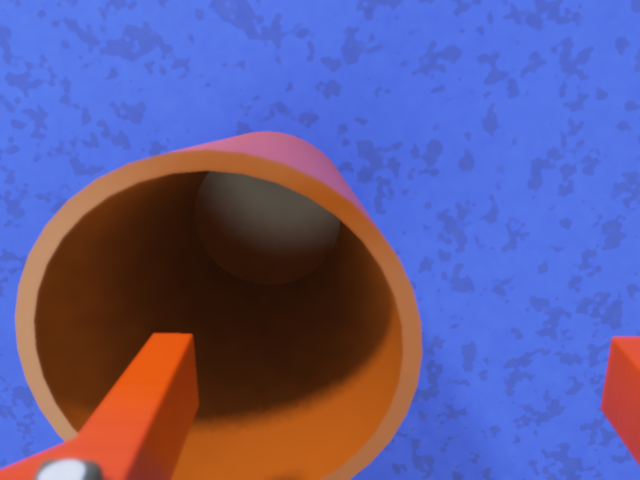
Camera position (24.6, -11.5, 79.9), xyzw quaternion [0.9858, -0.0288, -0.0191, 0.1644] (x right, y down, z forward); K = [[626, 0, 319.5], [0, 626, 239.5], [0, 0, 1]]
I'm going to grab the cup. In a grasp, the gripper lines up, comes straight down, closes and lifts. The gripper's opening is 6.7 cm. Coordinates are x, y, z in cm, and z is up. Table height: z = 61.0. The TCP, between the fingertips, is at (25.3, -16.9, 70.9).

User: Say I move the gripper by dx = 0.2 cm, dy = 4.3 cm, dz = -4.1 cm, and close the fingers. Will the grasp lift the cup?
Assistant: No.

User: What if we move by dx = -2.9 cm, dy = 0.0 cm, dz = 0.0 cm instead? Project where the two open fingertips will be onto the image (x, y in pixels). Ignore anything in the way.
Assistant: (26, 378) and (427, 381)
